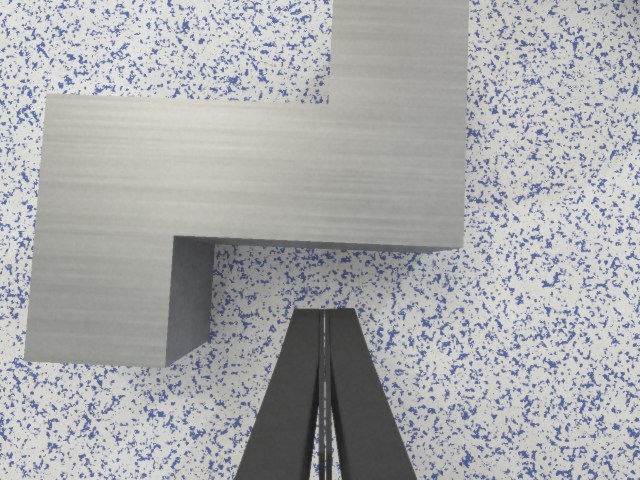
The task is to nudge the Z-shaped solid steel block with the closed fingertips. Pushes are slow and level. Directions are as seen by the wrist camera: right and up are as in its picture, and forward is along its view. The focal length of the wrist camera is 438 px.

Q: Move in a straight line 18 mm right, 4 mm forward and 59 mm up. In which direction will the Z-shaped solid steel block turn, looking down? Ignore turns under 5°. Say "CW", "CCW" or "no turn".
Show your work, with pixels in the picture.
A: The push goes from (324, 329) to (392, 100).
In the picture, it goes mostly up.
The center of mass is at (263, 184).
The push's line passes right of the center of mass.
Pushing up, right of the center of mass, turns it counterclockwise.
Answer: CCW
